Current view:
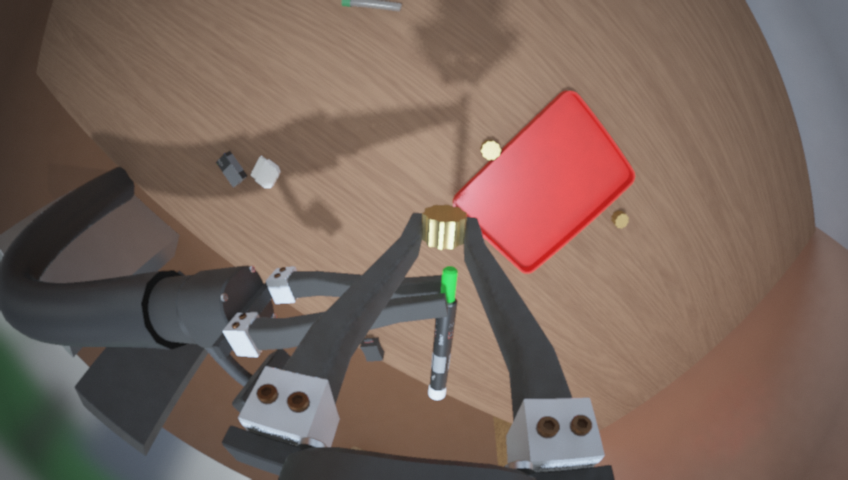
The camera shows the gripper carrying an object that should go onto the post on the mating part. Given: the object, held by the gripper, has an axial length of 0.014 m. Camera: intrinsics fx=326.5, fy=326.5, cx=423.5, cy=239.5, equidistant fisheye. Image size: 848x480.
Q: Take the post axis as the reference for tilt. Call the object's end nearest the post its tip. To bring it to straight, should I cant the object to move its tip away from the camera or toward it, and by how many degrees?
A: Tip toward the camera, 3°
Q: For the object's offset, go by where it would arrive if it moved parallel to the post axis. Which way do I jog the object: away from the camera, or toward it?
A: toward
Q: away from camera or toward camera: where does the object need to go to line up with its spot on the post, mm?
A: toward camera, 2.8 mm
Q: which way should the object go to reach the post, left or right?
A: right
